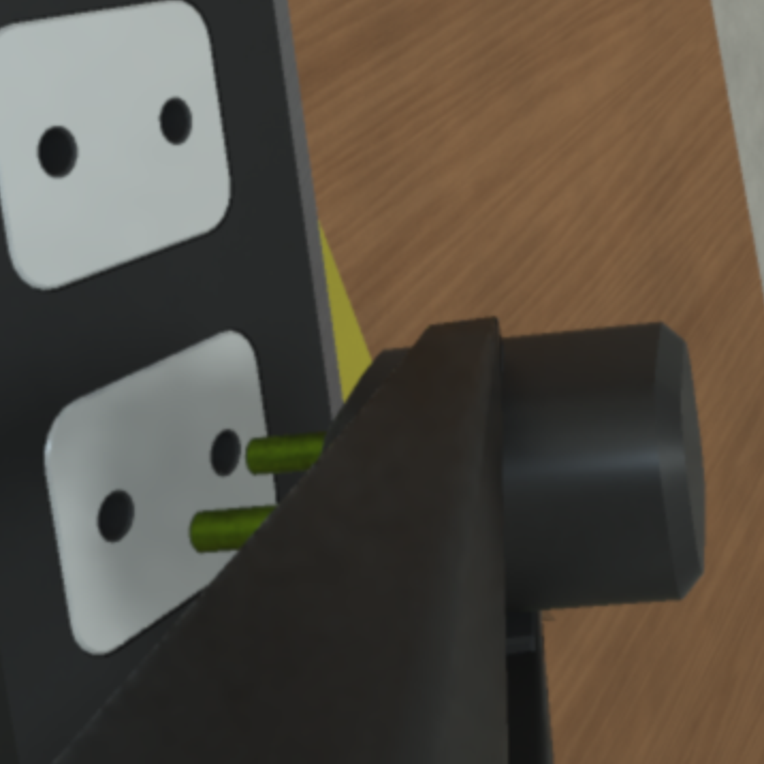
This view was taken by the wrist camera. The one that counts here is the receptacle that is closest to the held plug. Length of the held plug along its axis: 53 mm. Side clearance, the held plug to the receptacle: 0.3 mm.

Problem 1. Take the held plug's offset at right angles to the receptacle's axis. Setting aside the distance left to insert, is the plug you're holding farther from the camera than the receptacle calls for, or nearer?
Nearer
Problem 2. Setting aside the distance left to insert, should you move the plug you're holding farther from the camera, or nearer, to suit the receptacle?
Farther
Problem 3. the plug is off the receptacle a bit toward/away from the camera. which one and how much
toward, 2 mm
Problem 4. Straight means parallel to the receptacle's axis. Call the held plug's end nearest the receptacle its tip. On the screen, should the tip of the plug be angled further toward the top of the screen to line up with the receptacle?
Yes
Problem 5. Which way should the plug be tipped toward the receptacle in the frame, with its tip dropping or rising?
rising
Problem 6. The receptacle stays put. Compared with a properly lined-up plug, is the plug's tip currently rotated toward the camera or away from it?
The tip is rotated 17.7° toward the camera.
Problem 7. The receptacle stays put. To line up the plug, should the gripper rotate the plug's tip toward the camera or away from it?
Rotate the tip 17.7° away from the camera.
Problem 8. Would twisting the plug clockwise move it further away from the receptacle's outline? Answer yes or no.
No
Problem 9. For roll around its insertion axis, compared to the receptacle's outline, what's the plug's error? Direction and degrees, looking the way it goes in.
Counterclockwise 3.4°
